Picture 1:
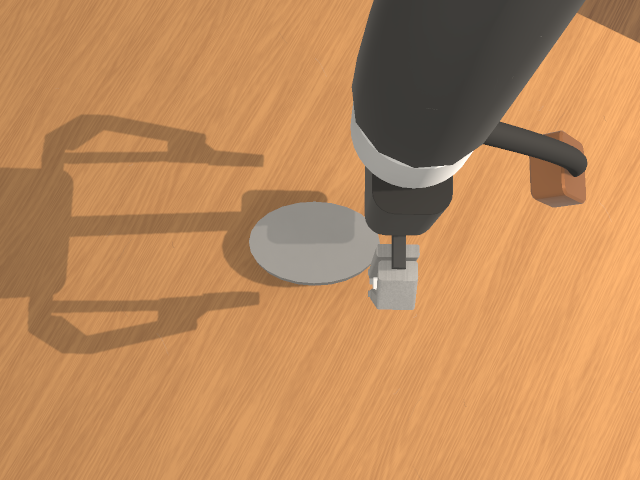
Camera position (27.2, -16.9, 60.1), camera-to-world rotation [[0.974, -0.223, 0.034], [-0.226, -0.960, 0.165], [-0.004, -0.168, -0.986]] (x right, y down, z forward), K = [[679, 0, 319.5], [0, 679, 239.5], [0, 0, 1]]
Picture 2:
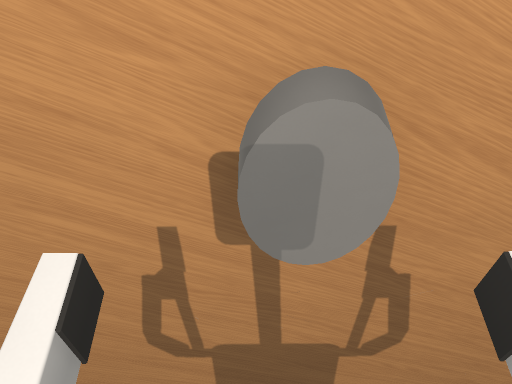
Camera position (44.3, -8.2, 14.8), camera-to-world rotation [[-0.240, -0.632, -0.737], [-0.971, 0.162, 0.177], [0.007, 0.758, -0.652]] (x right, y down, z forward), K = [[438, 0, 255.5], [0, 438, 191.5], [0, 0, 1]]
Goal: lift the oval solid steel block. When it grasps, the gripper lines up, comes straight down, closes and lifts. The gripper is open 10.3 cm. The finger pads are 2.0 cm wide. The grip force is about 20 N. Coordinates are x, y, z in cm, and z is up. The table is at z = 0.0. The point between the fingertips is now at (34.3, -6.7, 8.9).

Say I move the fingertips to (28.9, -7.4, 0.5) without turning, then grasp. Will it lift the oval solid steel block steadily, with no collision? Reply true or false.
true
